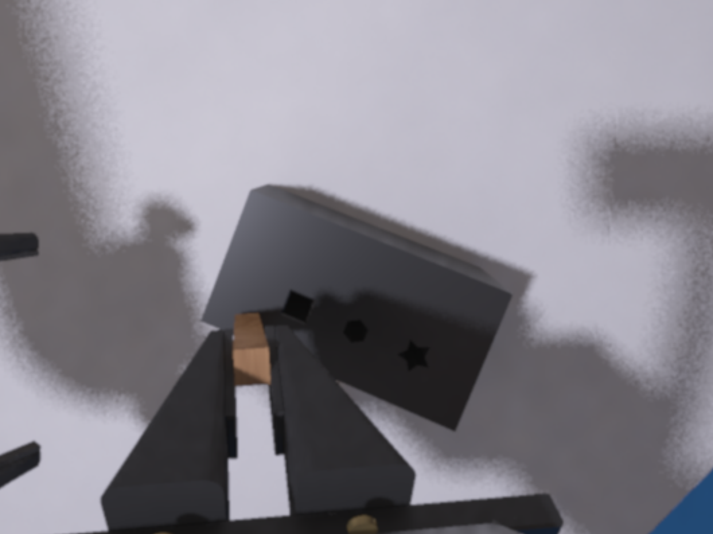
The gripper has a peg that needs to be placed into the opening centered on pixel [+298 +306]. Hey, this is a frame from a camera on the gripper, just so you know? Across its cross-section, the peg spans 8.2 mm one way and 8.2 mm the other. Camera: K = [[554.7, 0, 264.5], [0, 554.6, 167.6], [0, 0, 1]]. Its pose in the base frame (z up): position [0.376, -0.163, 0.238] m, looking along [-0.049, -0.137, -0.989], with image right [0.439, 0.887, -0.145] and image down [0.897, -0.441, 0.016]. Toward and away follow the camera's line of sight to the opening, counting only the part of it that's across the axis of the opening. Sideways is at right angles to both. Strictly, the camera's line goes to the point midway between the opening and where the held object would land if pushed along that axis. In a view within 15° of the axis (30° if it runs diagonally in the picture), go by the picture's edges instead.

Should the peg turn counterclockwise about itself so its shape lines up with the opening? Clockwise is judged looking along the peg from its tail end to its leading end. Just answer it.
no

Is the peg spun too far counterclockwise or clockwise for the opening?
Counterclockwise

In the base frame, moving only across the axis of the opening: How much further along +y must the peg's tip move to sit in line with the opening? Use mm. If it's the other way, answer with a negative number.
18

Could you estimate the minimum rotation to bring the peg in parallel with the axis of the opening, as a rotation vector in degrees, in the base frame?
[14, 3, 0]

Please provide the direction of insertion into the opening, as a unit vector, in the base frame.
[0.00, 0.00, -1.00]

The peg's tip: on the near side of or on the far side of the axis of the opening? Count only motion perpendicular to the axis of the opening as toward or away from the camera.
far side

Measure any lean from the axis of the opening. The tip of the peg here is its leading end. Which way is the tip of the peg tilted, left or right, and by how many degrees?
Left, 6 degrees

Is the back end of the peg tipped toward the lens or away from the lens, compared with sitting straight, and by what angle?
Toward the lens, 13°

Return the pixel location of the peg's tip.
(247, 325)

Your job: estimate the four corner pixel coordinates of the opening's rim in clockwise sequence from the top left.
(290, 290), (314, 300), (305, 323), (281, 313)

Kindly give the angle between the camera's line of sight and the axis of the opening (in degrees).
16

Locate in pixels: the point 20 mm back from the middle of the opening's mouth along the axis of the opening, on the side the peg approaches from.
(292, 323)

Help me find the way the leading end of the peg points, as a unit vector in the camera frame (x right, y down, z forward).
[-0.05, 0.13, 0.99]

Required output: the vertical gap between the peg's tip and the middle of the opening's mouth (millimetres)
4

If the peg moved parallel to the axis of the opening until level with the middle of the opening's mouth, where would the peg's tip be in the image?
(248, 322)
